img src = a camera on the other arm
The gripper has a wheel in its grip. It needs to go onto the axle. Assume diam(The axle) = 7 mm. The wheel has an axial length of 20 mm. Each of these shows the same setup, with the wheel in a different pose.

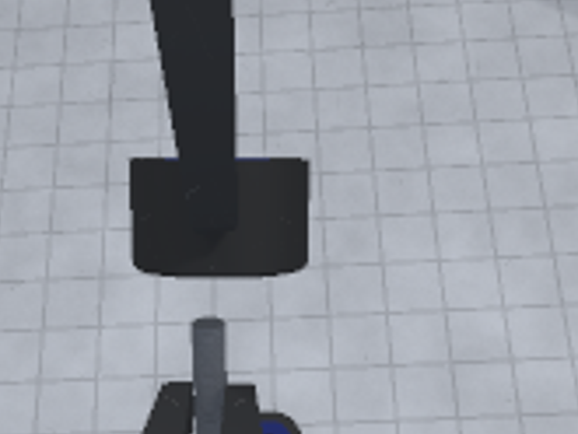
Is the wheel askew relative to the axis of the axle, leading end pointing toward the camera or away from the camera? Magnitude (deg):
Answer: Toward, 10°
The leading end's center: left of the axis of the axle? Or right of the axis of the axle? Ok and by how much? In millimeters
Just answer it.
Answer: Right, 3 mm
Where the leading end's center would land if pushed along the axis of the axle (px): (221, 323)
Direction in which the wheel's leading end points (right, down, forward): [0.00, 0.96, 0.27]

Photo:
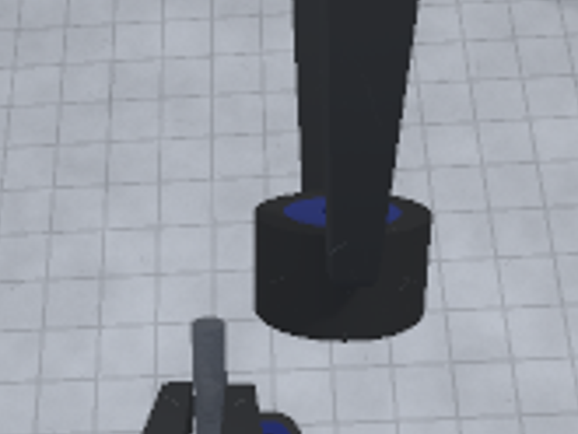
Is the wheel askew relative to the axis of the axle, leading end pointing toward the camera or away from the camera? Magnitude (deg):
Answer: 0°
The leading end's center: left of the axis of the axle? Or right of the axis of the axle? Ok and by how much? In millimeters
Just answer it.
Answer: Right, 26 mm
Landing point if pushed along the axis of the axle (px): (338, 319)
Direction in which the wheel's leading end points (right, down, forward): [0.00, 0.90, 0.44]

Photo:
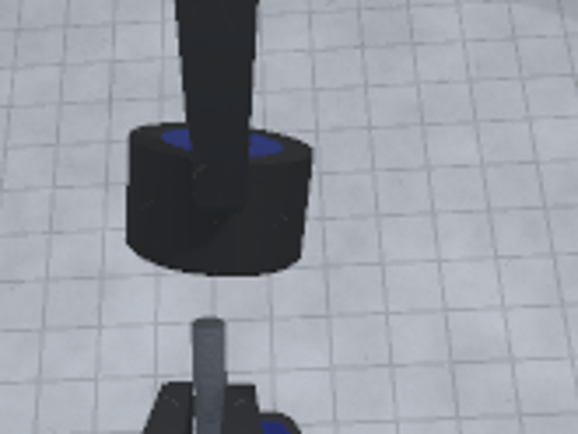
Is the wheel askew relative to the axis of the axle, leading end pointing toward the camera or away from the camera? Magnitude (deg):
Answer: Away, 1°
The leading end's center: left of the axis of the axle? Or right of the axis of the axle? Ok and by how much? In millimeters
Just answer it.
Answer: Right, 2 mm
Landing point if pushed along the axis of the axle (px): (215, 323)
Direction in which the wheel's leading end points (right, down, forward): [-0.10, 0.89, 0.45]
